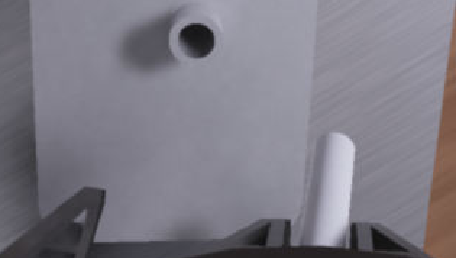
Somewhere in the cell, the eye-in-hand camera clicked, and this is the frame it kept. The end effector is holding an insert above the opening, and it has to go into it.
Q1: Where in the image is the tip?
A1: (334, 149)
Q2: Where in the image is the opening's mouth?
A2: (196, 40)
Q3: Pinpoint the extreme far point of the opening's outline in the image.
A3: (201, 57)
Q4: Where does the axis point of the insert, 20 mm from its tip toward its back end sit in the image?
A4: (324, 229)
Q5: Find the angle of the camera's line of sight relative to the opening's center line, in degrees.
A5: 16°
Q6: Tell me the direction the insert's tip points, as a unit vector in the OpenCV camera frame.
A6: [0.06, -0.55, 0.83]
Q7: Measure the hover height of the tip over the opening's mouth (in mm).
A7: 46.1 mm
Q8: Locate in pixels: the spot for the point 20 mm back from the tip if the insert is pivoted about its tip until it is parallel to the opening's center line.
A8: (358, 202)
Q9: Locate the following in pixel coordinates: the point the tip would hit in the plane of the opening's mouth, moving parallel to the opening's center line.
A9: (297, 66)
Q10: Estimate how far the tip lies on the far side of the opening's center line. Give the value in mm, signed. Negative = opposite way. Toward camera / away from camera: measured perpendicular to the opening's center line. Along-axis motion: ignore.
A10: 11.7
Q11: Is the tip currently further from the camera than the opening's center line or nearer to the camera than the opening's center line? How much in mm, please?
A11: further, 11.7 mm
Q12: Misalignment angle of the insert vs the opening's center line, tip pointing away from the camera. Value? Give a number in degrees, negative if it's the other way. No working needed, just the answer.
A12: -10
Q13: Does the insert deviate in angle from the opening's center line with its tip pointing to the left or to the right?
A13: right
